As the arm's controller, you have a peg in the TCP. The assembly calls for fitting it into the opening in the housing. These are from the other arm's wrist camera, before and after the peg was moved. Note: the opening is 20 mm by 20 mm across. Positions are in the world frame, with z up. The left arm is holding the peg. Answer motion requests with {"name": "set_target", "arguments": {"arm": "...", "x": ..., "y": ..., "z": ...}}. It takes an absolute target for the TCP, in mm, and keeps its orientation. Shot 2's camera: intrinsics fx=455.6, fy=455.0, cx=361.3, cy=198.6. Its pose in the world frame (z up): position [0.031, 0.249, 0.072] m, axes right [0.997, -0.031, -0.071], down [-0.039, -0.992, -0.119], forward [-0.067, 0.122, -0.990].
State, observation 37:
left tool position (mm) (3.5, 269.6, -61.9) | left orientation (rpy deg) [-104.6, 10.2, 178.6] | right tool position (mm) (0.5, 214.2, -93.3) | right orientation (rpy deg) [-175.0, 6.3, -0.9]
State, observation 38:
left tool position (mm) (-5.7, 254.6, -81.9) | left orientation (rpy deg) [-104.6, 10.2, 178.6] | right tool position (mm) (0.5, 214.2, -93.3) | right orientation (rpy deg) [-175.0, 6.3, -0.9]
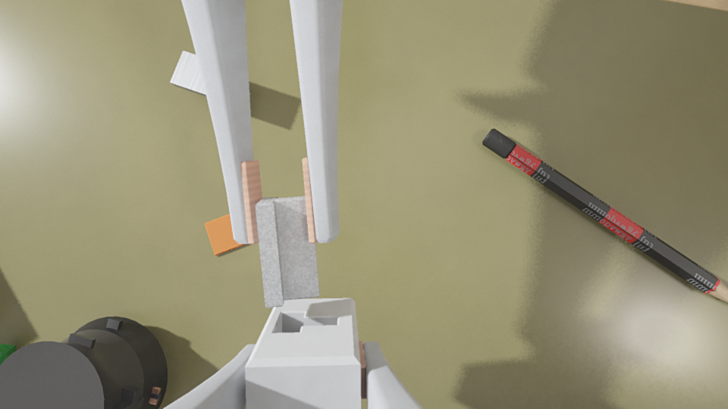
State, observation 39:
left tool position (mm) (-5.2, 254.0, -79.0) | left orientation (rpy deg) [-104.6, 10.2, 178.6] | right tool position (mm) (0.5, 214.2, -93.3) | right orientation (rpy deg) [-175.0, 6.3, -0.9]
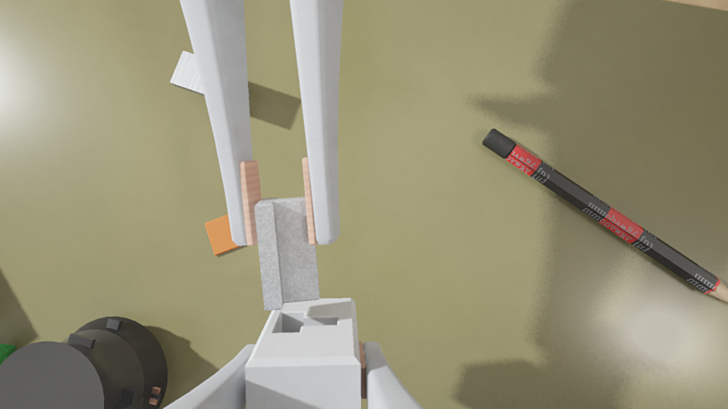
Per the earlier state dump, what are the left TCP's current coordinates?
(-5.2, 254.0, -79.0)
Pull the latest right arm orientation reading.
[-175.0, 6.3, -0.9]
